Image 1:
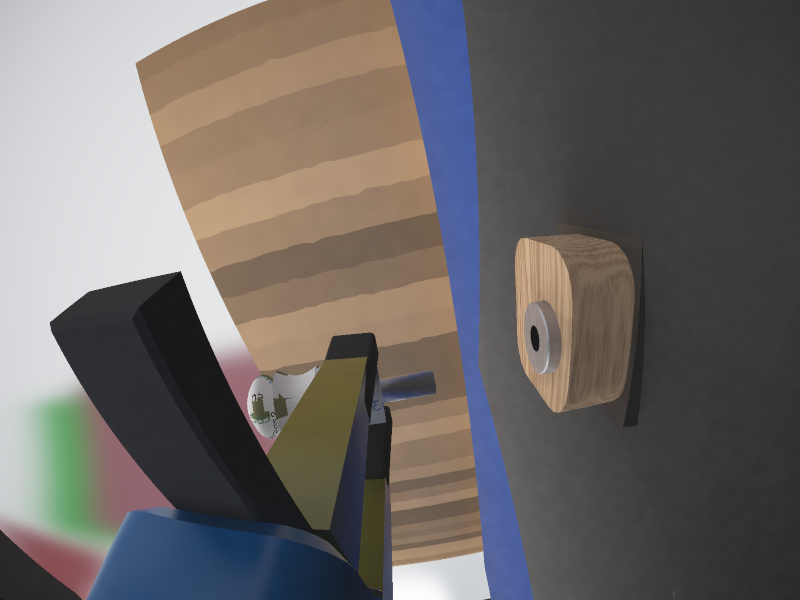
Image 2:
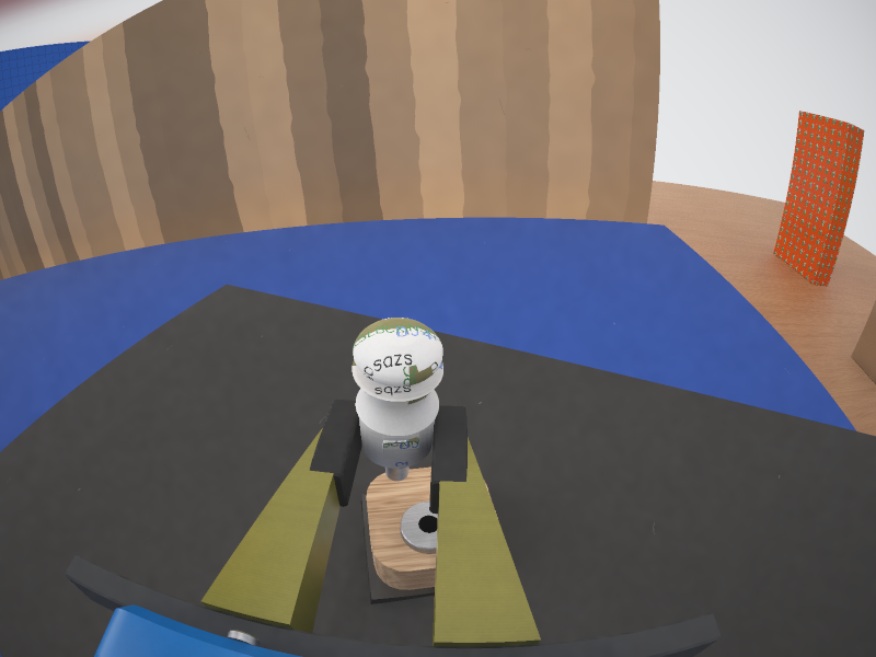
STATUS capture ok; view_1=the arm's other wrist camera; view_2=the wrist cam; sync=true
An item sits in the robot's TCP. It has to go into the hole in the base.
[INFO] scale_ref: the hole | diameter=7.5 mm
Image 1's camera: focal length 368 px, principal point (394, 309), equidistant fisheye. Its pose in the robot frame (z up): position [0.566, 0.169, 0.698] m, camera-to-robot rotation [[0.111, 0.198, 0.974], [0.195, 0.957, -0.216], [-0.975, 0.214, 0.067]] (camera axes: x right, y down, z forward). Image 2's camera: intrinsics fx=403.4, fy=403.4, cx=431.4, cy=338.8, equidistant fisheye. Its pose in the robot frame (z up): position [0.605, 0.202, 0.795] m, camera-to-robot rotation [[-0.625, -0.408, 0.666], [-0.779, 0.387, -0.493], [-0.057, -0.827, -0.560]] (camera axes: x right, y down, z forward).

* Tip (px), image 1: (433, 382)
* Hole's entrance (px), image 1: (534, 338)
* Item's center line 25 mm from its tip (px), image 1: (347, 396)
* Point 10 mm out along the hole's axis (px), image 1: (501, 343)
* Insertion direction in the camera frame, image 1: [0.99, -0.12, -0.04]
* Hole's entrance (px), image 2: (429, 524)
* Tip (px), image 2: (397, 471)
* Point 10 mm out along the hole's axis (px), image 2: (430, 509)
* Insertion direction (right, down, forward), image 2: [-0.04, 0.84, 0.55]
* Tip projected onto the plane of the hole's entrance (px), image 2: (398, 521)
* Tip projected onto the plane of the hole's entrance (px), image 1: (531, 368)
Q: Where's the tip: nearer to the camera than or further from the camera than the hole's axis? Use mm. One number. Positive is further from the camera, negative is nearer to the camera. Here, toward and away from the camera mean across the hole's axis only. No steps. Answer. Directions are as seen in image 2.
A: 1
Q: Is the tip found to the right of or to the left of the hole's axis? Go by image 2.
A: Left
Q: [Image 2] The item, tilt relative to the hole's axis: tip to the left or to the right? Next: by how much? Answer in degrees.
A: 1° left
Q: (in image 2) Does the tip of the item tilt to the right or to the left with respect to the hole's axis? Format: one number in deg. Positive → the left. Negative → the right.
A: 1
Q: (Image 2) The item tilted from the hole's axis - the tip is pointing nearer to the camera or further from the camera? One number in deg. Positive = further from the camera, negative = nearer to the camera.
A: 7
